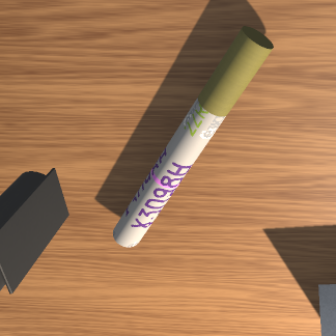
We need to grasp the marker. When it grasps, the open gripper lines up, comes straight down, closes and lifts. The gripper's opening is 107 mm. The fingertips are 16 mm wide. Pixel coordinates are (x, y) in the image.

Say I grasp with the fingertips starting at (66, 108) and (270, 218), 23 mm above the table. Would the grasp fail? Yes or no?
Yes
